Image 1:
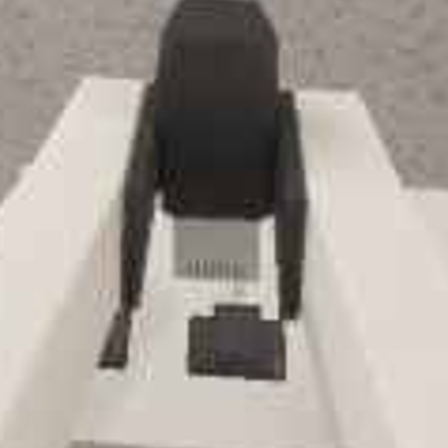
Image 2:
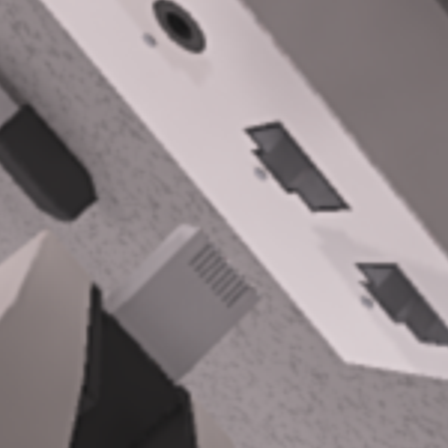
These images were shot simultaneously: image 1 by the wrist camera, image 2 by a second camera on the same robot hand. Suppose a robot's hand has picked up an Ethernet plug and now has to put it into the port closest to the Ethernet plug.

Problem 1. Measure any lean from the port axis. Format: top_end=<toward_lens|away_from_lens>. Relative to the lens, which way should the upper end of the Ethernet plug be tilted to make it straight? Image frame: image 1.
top_end=toward_lens
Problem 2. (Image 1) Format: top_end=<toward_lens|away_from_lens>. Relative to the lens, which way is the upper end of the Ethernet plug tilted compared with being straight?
top_end=away_from_lens
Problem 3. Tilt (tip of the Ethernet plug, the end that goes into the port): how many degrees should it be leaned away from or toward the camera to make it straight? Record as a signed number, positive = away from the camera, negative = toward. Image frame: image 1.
9.2°
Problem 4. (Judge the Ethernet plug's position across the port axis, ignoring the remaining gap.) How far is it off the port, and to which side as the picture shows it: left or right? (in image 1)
3.6 mm to the left
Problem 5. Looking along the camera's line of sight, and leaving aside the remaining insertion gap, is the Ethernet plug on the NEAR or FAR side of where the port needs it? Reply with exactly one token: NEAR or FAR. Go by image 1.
FAR
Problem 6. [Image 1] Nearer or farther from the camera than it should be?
farther
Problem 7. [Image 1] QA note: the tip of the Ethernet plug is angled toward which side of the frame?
Right
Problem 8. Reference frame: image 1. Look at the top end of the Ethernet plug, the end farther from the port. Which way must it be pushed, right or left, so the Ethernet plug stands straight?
Right
